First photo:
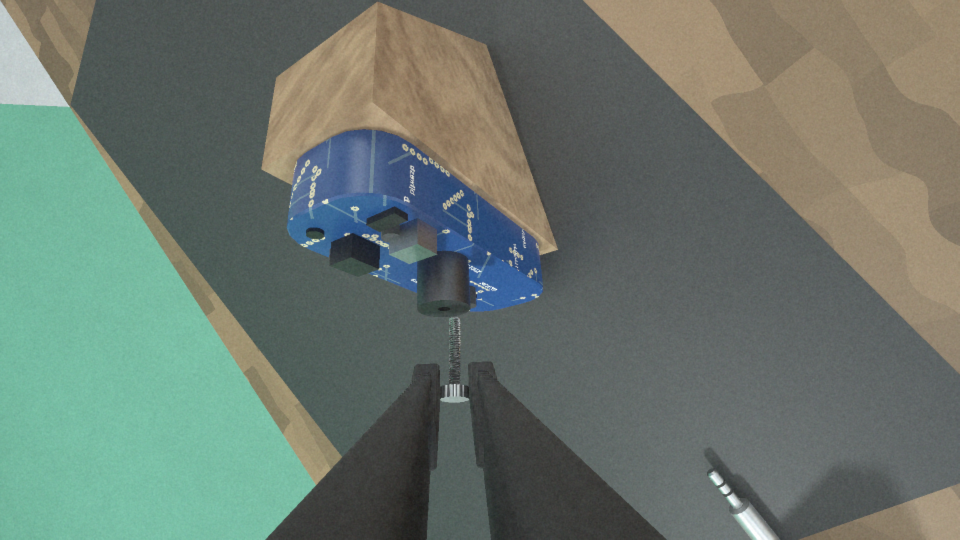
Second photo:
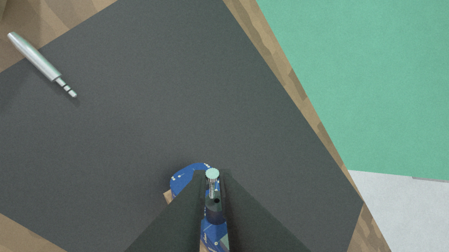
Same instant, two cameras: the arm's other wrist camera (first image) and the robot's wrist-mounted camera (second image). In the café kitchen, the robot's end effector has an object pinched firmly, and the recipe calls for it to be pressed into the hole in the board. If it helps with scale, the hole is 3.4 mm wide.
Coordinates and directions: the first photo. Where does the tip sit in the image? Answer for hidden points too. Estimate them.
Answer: (454, 318)
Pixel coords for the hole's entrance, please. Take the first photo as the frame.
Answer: (443, 309)
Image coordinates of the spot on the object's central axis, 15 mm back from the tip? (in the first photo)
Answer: (454, 375)
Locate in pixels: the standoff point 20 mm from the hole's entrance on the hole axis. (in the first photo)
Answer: (445, 387)
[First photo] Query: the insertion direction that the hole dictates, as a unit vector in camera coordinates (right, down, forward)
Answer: [-0.05, -0.92, 0.40]
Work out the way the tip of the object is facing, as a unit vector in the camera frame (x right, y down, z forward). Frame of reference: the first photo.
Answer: [-0.02, -0.89, 0.45]
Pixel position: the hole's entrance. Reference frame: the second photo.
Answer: (216, 200)
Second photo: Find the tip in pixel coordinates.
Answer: (211, 196)
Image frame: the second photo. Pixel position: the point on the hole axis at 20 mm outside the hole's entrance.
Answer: (216, 177)
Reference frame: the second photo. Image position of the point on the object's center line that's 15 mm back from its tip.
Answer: (212, 180)
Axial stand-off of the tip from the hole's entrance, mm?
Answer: 2.3 mm
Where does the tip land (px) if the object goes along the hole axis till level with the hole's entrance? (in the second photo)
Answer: (212, 198)
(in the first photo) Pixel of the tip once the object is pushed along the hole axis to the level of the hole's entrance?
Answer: (454, 310)
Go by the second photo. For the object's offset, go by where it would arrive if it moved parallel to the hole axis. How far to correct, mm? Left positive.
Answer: -2.8 mm
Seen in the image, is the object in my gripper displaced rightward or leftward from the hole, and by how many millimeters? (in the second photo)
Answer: Leftward, 2.8 mm
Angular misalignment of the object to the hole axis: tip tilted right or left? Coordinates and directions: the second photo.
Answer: left
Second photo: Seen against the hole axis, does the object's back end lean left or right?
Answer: right
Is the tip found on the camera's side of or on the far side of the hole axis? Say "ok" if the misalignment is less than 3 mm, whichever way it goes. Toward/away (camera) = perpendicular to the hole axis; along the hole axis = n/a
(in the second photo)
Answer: ok
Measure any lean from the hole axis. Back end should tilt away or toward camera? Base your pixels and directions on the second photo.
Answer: away
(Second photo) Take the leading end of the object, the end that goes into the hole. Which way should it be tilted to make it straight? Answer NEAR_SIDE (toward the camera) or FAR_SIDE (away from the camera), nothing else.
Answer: NEAR_SIDE
